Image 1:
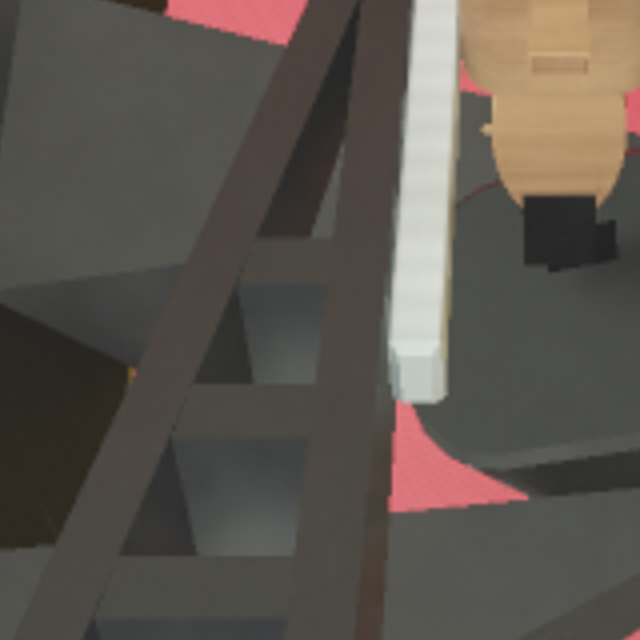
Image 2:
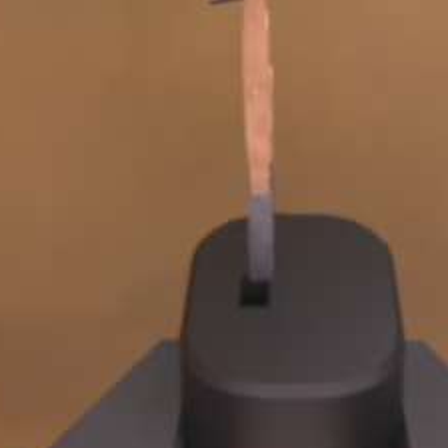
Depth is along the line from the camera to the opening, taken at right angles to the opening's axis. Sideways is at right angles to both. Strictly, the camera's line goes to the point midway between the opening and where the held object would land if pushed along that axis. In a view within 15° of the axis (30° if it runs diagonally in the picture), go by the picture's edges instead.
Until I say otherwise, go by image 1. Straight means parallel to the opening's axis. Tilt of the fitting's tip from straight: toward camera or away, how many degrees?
Away, 20°
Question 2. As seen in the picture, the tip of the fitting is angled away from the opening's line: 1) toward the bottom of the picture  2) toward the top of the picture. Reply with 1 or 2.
1
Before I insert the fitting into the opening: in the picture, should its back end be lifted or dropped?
Dropped
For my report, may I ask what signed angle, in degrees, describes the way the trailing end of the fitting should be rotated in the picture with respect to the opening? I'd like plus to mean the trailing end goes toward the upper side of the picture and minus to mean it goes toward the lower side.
-19°
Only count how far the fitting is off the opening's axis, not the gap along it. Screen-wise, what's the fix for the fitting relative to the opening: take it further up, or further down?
Take it further up on the screen.
